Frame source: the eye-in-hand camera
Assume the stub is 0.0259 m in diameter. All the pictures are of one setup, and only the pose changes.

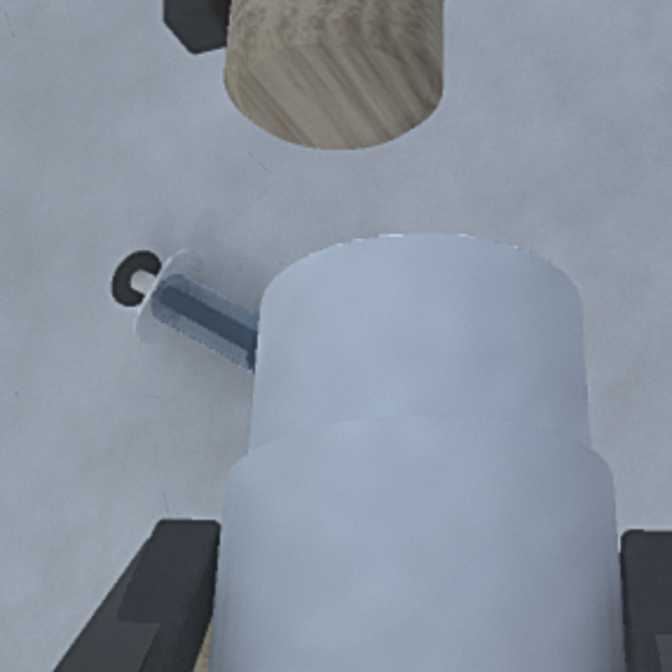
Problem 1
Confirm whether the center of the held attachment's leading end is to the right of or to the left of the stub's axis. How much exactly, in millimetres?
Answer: right, 11.0 mm
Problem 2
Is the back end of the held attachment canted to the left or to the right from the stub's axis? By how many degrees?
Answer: 0°
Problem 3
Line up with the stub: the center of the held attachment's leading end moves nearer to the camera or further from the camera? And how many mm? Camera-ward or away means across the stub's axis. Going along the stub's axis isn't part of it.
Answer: nearer, 10.3 mm
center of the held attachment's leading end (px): (422, 311)
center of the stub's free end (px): (333, 99)

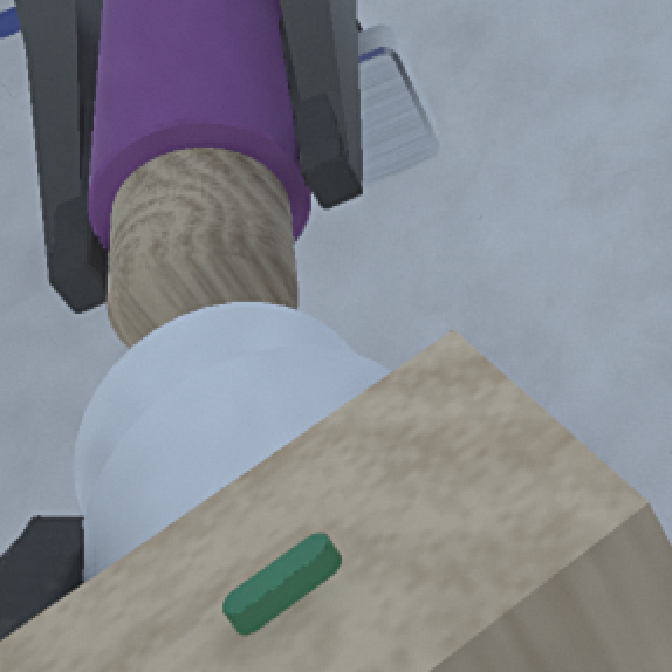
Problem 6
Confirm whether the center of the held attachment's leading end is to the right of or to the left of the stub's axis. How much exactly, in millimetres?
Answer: right, 2.7 mm
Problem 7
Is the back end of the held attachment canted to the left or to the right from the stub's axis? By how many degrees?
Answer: right, 12°
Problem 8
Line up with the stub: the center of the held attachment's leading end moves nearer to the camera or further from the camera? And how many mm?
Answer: further, 2.4 mm
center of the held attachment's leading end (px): (231, 445)
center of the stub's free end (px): (204, 314)

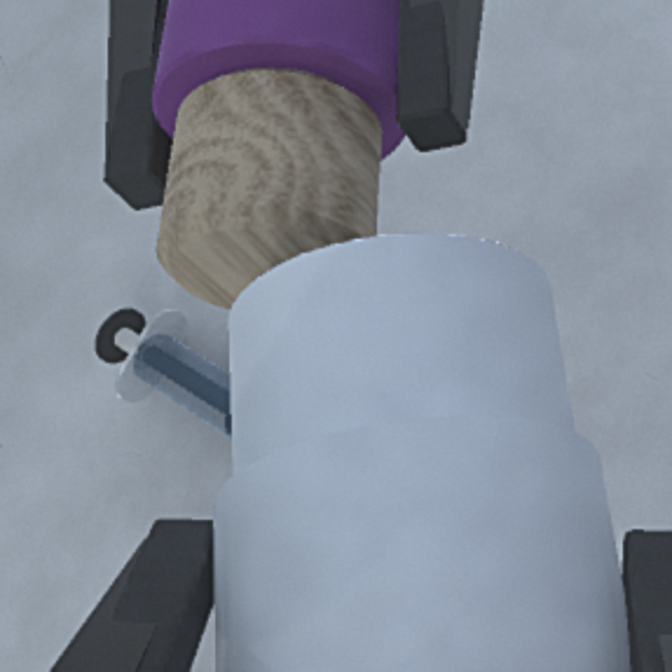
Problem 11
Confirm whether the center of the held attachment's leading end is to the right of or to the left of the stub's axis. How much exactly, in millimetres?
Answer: right, 15.1 mm
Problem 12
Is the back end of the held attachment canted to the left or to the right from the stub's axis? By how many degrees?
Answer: right, 8°
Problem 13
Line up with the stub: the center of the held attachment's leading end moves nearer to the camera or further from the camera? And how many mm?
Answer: further, 5.2 mm
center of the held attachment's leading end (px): (392, 310)
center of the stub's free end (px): (264, 274)
